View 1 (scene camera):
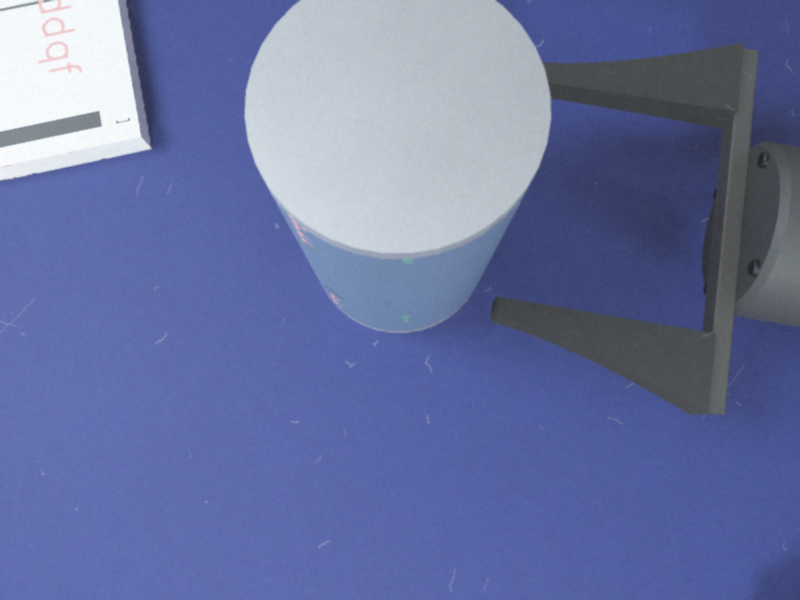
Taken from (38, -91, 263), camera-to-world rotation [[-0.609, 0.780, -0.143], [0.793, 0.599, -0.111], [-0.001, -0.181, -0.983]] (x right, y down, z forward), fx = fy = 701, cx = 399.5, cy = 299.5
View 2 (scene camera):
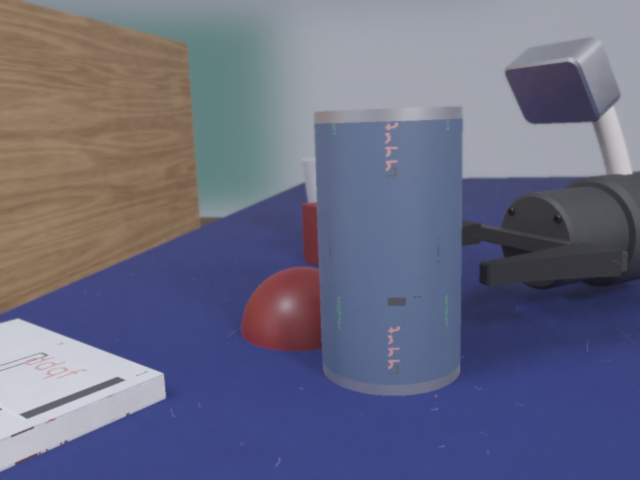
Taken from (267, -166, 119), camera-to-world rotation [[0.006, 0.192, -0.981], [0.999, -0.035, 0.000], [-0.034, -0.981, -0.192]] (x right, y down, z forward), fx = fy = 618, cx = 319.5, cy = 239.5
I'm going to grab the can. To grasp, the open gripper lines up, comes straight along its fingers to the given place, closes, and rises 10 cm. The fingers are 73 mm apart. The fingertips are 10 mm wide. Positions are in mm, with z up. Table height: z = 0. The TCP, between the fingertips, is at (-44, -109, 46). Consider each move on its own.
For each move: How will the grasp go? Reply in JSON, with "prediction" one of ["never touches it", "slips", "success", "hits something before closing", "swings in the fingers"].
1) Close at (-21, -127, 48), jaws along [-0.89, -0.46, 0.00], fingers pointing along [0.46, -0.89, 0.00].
{"prediction": "success"}
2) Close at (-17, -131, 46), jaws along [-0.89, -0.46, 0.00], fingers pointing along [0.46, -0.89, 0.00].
{"prediction": "success"}
